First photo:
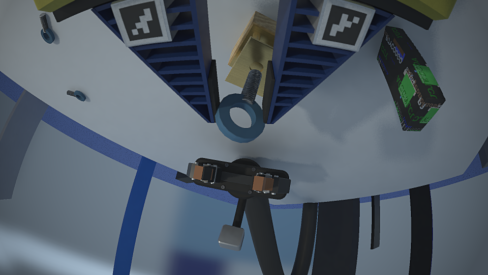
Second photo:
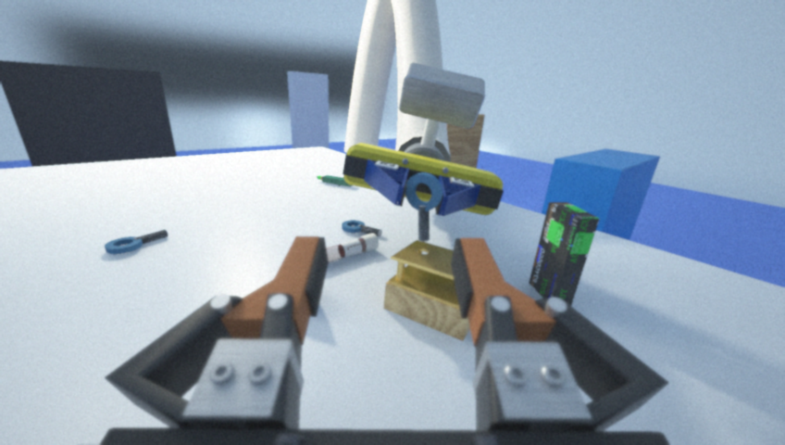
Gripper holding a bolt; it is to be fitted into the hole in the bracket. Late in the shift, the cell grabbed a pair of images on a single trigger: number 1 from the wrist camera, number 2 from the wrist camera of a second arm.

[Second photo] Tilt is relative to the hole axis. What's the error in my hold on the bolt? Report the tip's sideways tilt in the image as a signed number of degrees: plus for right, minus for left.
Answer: 7.3°
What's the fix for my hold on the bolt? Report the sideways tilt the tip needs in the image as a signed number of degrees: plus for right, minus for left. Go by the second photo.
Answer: -7.3°
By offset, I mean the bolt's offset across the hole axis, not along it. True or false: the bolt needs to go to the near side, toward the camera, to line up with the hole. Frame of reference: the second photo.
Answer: True
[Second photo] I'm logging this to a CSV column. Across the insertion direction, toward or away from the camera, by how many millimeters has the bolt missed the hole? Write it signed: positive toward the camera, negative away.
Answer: -1.3
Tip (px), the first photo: (255, 74)
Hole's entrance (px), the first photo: (256, 67)
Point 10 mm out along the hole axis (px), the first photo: (255, 78)
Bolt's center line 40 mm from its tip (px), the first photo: (236, 130)
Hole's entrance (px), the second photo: (422, 251)
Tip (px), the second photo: (423, 239)
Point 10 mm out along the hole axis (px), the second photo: (424, 237)
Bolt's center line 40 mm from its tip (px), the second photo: (423, 180)
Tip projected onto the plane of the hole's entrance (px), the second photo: (422, 250)
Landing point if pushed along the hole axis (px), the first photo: (256, 65)
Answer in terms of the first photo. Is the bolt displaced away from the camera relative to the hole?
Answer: No
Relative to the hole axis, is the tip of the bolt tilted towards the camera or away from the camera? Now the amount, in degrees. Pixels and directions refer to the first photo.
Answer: Towards, 0.7 degrees
